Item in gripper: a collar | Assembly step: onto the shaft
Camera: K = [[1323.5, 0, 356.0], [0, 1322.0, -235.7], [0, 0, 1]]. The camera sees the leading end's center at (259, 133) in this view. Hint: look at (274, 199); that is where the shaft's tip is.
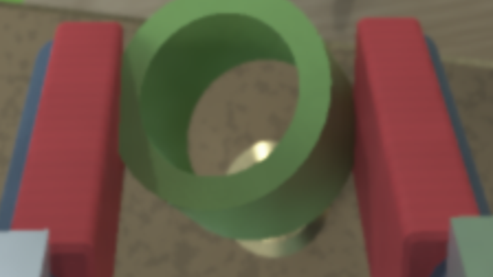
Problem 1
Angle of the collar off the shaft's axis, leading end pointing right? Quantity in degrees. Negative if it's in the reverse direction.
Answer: 11

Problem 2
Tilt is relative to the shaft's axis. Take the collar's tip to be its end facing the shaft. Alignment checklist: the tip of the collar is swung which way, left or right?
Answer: right

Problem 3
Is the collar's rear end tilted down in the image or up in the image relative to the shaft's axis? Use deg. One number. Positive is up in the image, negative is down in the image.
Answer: 13

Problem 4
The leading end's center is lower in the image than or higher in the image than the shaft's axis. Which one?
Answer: Higher

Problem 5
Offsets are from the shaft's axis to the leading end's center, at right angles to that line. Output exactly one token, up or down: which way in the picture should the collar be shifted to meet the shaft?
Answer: down
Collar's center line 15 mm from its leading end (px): (220, 93)
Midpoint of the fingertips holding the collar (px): (239, 95)
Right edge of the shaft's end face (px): (314, 199)
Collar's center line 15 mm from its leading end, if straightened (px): (249, 131)
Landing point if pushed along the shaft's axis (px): (277, 136)
